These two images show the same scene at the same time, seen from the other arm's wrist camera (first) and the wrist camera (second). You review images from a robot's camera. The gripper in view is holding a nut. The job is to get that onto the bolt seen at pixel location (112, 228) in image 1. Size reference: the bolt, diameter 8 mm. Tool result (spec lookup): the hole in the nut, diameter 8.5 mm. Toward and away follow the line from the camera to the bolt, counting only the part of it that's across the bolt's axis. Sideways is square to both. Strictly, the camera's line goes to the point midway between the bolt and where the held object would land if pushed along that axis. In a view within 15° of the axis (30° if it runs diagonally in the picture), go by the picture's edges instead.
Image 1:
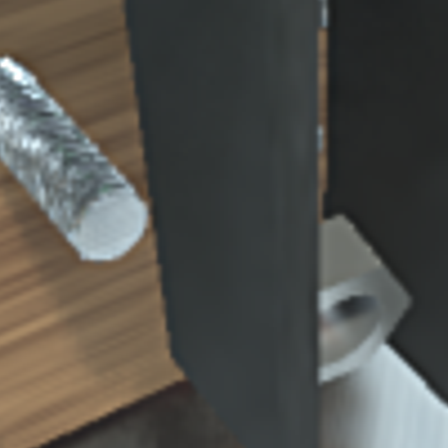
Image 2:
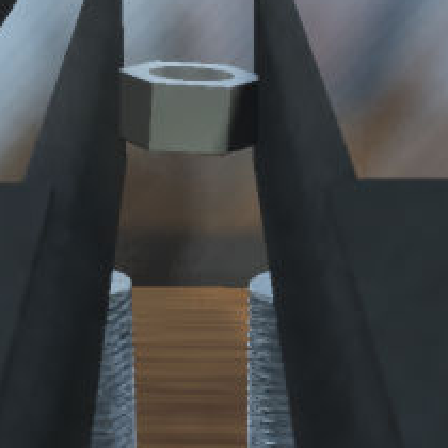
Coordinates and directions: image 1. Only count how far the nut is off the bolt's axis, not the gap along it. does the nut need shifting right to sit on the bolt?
no
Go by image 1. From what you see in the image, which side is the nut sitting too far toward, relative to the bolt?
The right
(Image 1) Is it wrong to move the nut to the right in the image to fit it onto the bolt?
Yes
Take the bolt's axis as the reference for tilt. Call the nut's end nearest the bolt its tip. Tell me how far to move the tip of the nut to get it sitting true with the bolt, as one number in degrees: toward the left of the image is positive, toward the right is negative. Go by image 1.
6°
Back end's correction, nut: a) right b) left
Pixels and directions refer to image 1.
a
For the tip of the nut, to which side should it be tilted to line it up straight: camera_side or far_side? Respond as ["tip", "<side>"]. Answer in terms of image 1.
["tip", "far_side"]
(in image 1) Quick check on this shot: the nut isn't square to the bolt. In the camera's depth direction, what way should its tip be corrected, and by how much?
Away from the camera, 3°
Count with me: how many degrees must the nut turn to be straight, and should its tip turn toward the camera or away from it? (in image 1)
3 degrees, away from the camera.
